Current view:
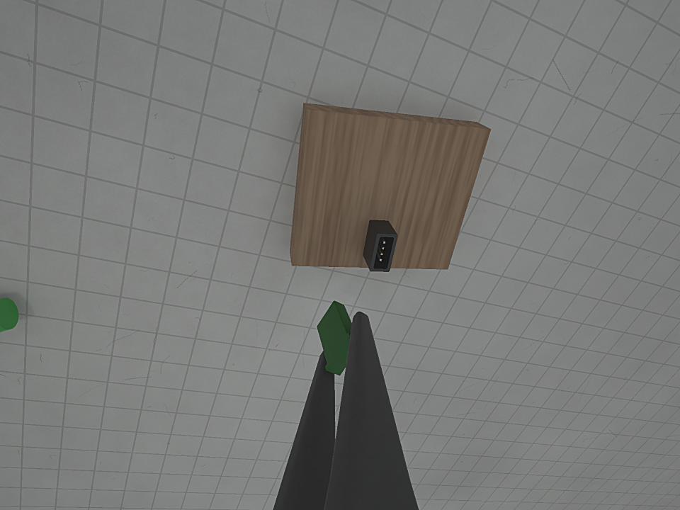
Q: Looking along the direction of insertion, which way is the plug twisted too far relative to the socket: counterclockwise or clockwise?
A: clockwise
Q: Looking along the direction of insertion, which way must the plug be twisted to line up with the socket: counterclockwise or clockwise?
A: counterclockwise
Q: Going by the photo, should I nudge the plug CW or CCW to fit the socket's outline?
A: Nudge it 26.0° CCW.
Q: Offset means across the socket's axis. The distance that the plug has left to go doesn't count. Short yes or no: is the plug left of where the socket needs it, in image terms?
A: Yes
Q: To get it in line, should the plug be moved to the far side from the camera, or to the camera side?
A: To the camera side, 17.3 mm.
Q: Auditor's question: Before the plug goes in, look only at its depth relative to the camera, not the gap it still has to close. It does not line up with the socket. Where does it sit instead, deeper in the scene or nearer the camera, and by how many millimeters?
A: Deeper in the scene, 17.3 mm
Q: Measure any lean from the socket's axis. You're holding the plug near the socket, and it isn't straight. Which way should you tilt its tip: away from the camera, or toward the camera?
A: toward
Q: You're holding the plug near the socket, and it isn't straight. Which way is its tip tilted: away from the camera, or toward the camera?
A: away
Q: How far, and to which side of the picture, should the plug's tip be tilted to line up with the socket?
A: 3.8° to the right
